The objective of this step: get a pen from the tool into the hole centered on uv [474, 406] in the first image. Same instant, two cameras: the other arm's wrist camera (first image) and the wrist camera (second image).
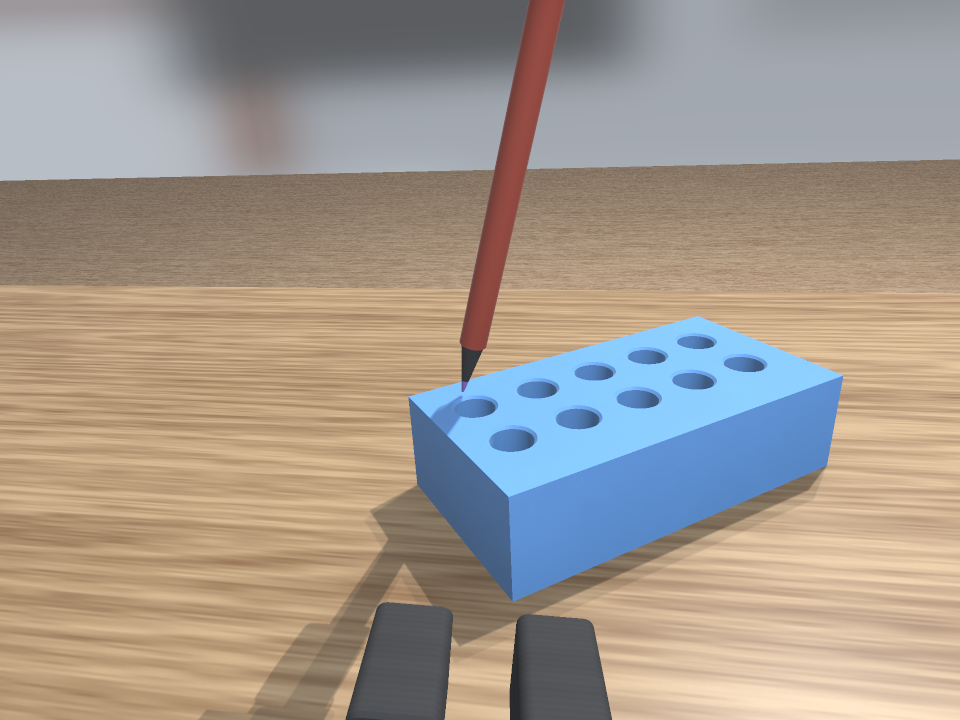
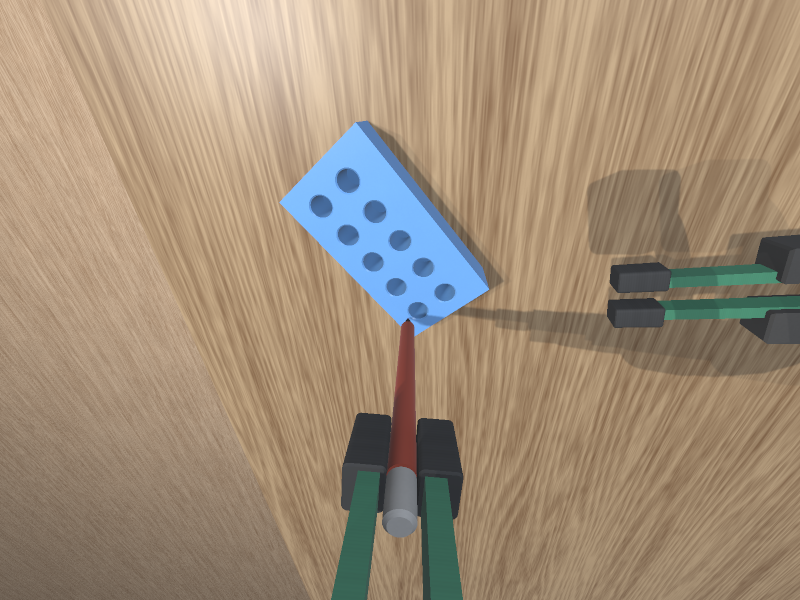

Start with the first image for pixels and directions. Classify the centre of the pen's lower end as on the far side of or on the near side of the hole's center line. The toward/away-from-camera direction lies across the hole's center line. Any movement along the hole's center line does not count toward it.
far side
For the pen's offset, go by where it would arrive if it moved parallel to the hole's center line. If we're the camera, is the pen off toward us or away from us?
away from us
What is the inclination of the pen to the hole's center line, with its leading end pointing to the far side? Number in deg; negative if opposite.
6.8
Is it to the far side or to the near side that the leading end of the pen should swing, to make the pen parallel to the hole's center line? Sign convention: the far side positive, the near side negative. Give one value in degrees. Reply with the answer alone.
-6.8
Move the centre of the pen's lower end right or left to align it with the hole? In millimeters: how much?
3.1 mm right
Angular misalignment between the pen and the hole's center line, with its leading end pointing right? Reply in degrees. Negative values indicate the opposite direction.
-13.4
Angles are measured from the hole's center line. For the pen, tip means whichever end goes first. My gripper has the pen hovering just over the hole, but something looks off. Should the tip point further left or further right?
Further right.
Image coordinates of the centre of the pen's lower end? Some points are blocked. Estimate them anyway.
(462, 391)
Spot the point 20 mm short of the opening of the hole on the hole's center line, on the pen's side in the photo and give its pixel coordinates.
(470, 339)
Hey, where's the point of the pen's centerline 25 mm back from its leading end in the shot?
(479, 314)
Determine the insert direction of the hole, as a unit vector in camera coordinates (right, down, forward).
[0.05, 0.91, 0.41]
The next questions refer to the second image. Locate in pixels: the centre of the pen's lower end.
(408, 318)
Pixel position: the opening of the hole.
(418, 311)
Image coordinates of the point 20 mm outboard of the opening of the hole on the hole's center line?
(416, 330)
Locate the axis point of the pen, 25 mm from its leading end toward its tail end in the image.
(407, 333)
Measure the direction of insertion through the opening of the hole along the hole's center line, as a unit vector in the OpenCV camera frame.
[0.09, -0.50, 0.86]
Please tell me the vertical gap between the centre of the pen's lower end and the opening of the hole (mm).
1.3
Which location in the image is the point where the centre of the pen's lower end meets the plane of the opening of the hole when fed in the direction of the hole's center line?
(408, 317)
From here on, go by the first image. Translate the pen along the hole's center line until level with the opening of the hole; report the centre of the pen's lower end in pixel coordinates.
(462, 395)
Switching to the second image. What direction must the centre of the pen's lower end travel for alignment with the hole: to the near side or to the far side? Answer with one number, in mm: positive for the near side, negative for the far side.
5.2
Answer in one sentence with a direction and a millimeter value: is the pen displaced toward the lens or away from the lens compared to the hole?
It is displaced 5.2 mm away from the lens.
